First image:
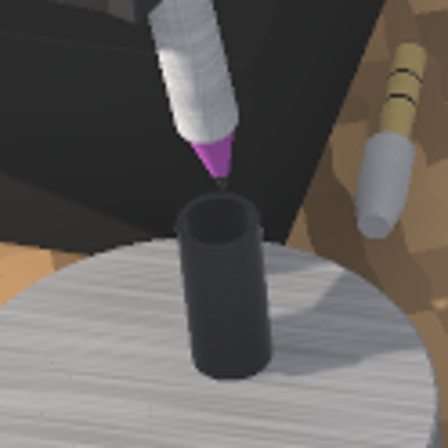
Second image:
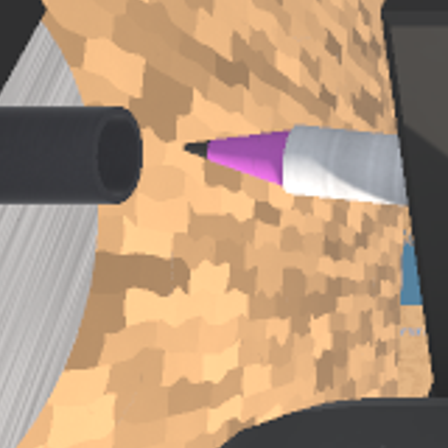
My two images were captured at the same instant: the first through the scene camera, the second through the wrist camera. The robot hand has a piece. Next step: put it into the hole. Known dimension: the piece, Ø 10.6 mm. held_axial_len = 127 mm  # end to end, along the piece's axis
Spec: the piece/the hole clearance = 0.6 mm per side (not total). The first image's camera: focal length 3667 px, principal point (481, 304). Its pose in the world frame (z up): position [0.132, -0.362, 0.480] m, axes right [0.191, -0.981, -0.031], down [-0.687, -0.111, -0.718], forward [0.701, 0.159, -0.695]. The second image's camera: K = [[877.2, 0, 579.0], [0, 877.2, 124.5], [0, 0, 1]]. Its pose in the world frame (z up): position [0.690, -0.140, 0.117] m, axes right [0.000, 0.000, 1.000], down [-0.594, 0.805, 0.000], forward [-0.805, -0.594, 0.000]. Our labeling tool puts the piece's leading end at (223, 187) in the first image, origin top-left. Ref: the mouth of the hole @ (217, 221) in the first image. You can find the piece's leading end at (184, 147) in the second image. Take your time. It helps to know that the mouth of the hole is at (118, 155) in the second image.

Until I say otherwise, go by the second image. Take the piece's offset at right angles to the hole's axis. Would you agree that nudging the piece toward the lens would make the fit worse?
No
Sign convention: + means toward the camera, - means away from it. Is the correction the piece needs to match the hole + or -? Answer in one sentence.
The correction is +.
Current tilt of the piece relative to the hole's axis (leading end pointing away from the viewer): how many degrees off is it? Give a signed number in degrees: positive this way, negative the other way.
-2
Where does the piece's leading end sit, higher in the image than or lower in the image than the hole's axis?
Higher
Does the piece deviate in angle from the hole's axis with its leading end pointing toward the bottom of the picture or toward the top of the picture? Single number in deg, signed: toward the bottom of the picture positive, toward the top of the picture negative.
-6
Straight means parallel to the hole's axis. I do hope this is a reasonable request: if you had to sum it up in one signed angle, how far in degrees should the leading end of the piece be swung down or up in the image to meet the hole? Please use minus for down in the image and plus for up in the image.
-6°
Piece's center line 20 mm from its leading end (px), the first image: (204, 106)
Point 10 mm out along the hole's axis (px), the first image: (213, 178)
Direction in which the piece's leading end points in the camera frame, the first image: [0.12, 0.66, 0.74]
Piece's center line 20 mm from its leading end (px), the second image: (315, 161)
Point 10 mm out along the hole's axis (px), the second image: (185, 155)
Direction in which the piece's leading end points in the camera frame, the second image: [-0.99, -0.11, -0.03]
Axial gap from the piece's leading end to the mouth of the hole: 8.9 mm
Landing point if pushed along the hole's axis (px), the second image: (125, 147)
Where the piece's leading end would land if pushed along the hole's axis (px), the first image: (228, 225)
